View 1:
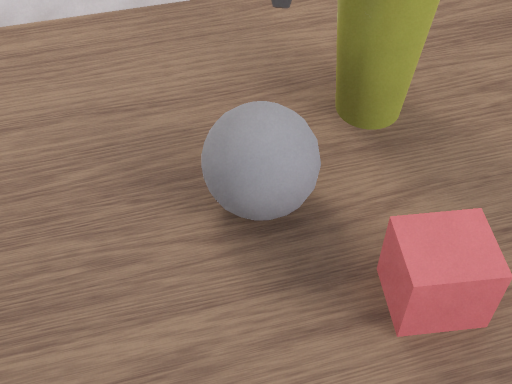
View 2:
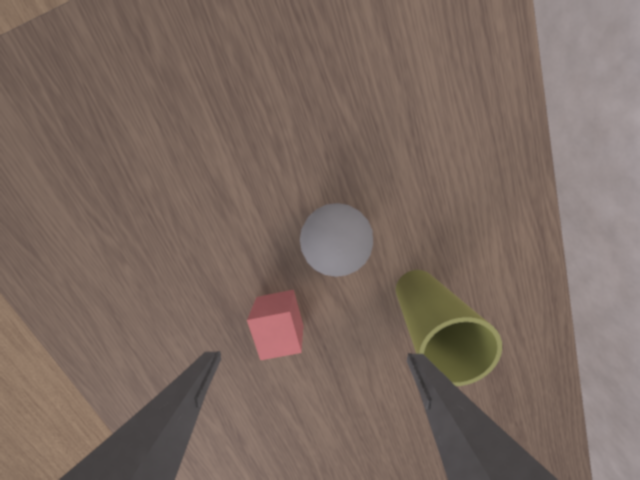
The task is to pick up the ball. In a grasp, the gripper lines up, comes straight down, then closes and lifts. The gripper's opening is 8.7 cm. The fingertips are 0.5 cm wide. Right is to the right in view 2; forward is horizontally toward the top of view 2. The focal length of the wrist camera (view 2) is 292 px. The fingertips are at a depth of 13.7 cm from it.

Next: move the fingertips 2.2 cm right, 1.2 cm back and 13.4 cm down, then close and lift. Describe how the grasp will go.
It slips out as the fingers close.

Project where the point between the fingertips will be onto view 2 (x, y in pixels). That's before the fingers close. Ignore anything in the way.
[340, 266]

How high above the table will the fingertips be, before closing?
4.4 cm

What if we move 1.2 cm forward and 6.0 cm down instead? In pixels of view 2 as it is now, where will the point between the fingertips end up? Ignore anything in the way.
[315, 277]

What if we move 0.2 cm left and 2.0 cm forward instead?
[309, 319]
